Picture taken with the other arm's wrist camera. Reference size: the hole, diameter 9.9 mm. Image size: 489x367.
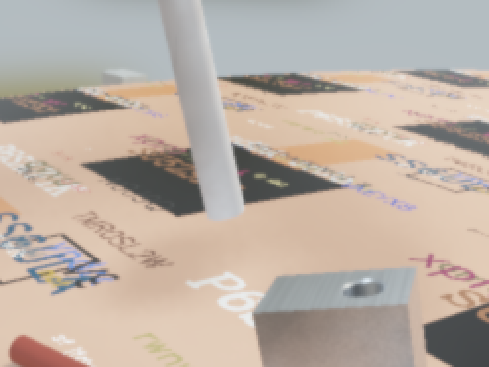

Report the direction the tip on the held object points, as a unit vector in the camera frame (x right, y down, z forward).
[0.15, 0.84, 0.52]
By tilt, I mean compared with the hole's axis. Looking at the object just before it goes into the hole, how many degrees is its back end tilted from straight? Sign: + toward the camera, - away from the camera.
+6.8°
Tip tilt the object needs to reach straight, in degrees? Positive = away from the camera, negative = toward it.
-6.8°
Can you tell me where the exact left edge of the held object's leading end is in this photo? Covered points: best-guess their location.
(207, 216)
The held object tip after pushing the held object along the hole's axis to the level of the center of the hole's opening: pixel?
(242, 300)
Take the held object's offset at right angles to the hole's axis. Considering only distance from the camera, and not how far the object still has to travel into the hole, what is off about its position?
It is too far from the camera
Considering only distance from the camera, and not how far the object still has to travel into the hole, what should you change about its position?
Move it closer to the camera
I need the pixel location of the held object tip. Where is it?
(225, 212)
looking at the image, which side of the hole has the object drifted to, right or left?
left
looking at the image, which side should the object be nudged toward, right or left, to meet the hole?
right
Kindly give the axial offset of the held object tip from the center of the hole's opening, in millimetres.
22 mm
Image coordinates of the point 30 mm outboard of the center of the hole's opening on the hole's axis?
(346, 159)
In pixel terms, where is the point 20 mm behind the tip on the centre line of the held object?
(206, 128)
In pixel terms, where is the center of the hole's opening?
(363, 288)
